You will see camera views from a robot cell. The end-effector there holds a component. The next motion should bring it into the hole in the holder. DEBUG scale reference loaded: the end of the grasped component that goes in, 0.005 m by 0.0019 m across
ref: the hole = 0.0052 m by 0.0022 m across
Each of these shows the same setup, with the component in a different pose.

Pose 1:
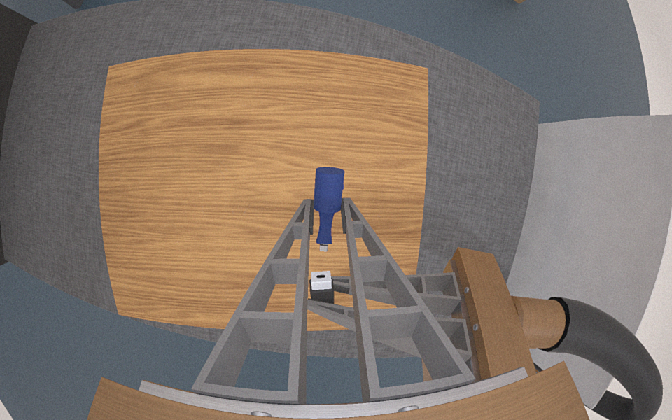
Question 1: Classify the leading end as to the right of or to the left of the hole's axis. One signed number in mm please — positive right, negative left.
2
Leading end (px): [323, 250]
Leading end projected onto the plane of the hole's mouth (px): [324, 273]
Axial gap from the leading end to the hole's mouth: 19 mm

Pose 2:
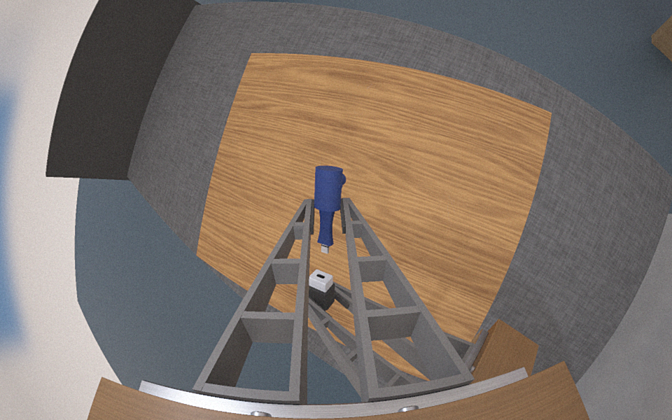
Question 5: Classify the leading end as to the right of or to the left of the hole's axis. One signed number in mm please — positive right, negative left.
3
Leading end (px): [325, 252]
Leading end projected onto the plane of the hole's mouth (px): [325, 276]
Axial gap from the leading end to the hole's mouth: 19 mm

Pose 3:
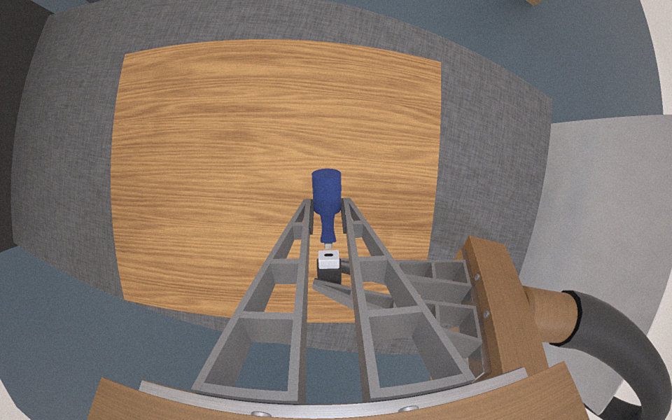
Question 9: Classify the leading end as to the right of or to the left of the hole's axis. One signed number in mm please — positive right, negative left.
0
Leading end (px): [328, 247]
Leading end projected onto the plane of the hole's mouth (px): [328, 254]
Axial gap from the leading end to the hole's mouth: 6 mm

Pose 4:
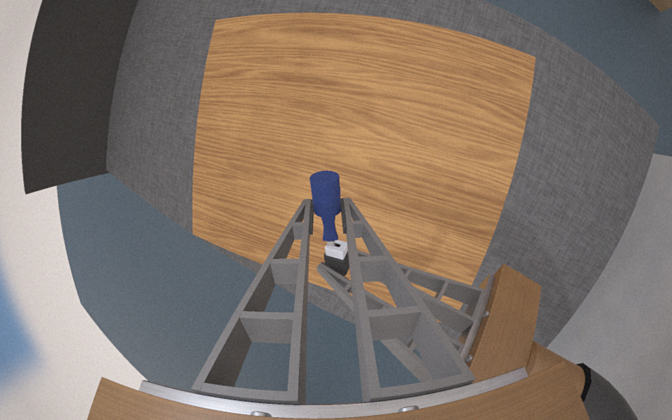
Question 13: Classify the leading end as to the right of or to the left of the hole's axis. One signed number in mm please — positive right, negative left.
-3
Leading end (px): [331, 244]
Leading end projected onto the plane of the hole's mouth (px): [331, 251]
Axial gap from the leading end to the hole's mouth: 6 mm

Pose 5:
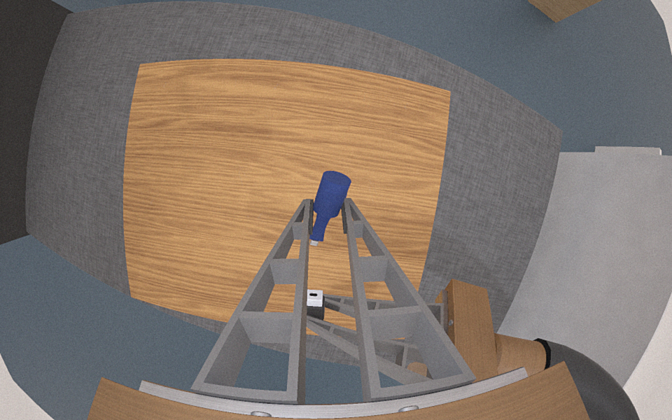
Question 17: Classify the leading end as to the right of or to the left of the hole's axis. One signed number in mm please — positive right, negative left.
1
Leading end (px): [313, 244]
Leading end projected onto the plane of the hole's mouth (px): [314, 287]
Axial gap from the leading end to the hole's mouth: 41 mm

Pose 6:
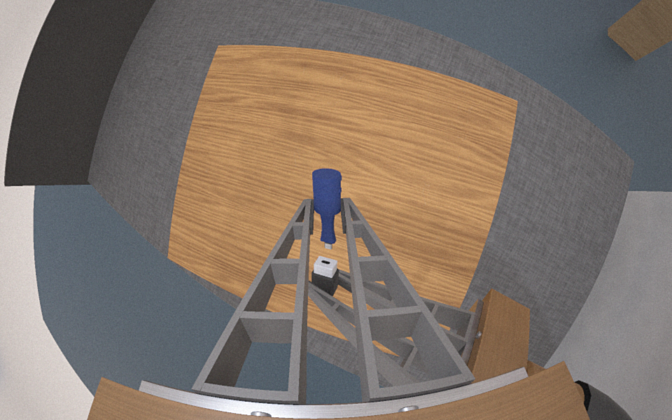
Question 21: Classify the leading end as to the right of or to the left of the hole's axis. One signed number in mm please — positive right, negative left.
1
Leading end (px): [328, 247]
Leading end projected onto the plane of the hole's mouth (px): [327, 261]
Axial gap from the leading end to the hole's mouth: 11 mm

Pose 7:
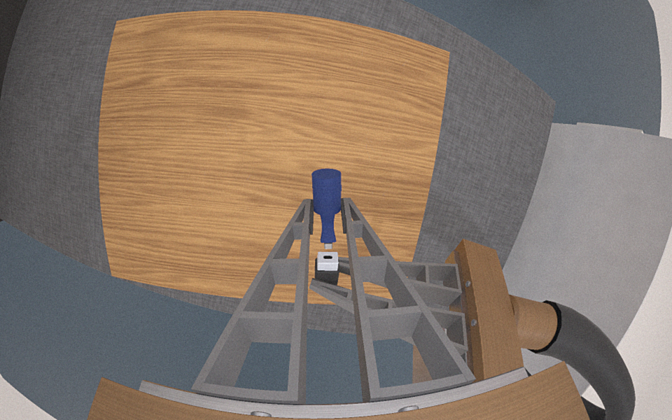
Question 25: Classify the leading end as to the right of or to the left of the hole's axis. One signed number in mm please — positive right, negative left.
0
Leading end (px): [328, 247]
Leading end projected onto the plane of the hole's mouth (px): [327, 255]
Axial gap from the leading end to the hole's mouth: 7 mm

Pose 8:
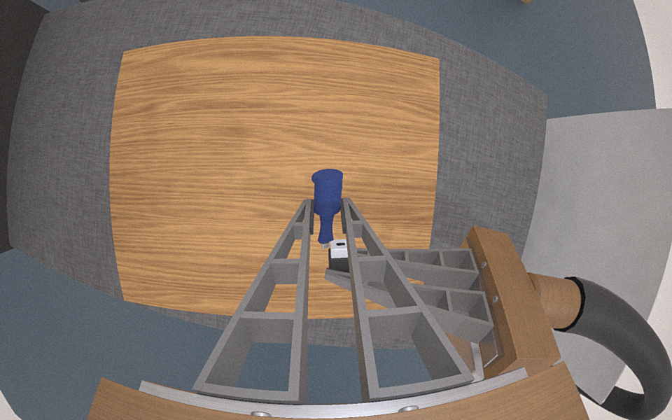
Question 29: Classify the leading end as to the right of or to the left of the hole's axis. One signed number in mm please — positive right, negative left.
-9
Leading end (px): [325, 247]
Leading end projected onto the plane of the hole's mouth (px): [325, 248]
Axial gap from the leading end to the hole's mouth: 1 mm
